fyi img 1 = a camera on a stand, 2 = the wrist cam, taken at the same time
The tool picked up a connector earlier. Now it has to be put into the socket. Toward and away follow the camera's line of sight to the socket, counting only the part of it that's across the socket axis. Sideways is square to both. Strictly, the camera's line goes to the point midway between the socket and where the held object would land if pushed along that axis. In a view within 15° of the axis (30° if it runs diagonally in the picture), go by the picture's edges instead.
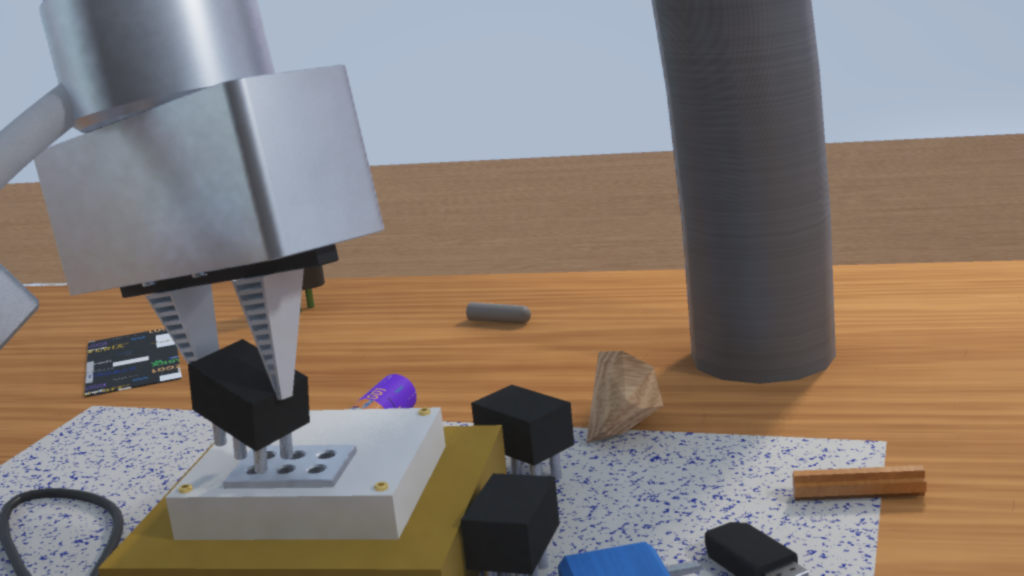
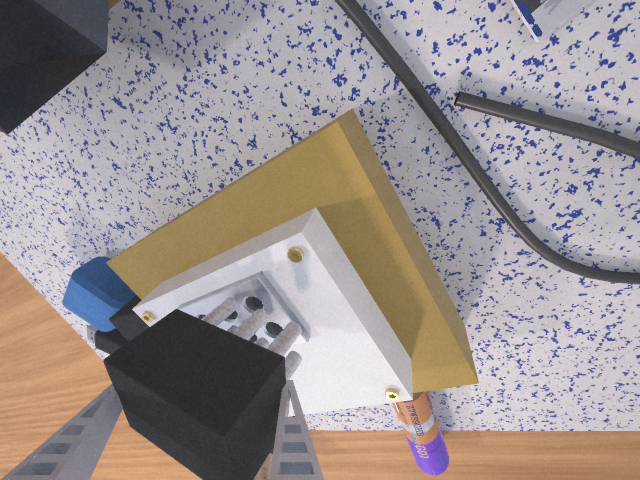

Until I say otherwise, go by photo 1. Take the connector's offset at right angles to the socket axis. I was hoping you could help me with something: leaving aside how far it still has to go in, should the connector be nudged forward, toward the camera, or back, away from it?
forward

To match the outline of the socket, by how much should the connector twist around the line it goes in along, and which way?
Anticlockwise, 32°.

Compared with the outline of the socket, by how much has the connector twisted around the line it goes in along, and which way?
Clockwise, 32°.

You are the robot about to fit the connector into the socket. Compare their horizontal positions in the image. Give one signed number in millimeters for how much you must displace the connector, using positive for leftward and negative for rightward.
-12.7 mm

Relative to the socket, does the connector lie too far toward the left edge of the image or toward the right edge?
It lies too far toward the left edge.

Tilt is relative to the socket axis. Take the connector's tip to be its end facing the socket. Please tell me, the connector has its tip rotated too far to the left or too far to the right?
Too far to the left.

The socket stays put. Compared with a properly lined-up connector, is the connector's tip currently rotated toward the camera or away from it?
The tip is rotated 13° away from the camera.

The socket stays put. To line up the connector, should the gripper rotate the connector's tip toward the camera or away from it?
Rotate the tip 13° toward the camera.
